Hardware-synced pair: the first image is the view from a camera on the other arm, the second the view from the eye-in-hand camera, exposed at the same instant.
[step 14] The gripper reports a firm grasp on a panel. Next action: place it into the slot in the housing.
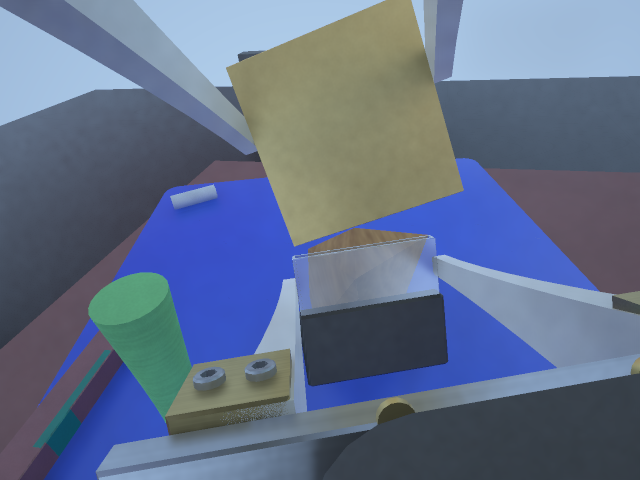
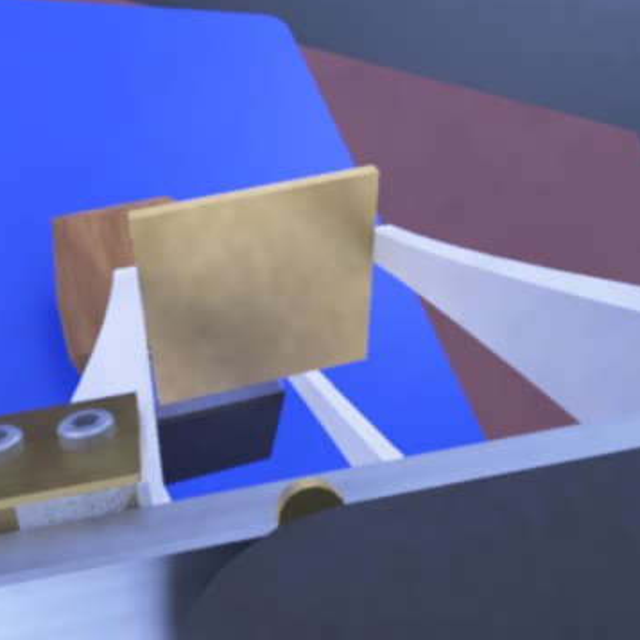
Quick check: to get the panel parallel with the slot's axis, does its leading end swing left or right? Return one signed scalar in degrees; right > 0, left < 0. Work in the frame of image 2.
-10.4
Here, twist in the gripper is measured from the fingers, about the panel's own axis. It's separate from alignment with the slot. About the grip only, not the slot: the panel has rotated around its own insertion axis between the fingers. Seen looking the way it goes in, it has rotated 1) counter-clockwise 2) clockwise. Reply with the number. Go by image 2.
1
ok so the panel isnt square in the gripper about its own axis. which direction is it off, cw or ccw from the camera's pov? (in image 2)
ccw
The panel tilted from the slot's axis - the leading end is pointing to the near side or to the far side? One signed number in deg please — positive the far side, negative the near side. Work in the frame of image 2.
6.0
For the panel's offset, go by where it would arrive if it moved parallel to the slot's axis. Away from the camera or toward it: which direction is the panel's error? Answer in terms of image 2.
Toward the camera.
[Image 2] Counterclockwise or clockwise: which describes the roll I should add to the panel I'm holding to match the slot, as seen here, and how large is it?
Counterclockwise, 10.1°.
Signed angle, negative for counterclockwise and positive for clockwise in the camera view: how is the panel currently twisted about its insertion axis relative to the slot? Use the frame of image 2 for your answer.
10.1°
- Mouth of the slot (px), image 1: (363, 246)
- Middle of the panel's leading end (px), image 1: (375, 219)
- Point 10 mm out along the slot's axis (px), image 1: (360, 223)
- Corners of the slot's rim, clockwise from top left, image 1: (294, 256), (428, 235), (431, 237), (295, 258)
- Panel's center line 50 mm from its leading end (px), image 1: (323, 61)
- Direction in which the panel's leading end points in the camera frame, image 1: [0.34, 0.92, 0.21]
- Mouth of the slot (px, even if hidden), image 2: (207, 345)
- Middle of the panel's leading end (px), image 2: (263, 378)
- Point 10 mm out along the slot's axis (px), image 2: (211, 320)
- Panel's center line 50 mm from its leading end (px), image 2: (256, 223)
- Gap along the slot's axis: 16.7 mm
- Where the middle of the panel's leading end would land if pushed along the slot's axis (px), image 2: (254, 423)
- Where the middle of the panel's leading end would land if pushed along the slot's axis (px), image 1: (381, 268)
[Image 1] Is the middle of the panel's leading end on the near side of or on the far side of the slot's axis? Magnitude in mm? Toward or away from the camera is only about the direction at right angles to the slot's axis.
Near side, 32.6 mm
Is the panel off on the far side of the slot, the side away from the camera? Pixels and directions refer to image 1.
No
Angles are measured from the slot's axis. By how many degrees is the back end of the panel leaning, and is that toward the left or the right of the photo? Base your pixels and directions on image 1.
11.8°, toward the left.
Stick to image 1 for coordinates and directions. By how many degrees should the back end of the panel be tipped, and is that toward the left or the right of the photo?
11.8°, toward the right.
